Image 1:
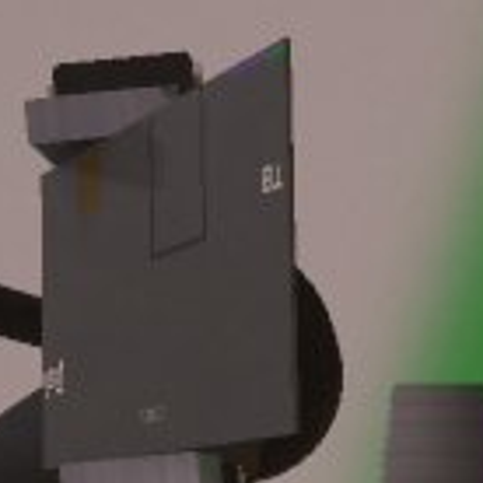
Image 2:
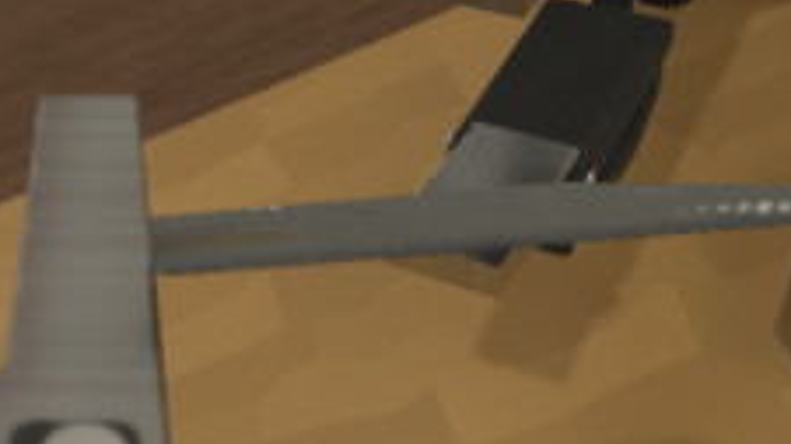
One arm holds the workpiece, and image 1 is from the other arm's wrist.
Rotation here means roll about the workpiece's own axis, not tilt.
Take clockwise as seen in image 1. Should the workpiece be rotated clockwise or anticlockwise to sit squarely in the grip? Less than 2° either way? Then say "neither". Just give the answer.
Anticlockwise
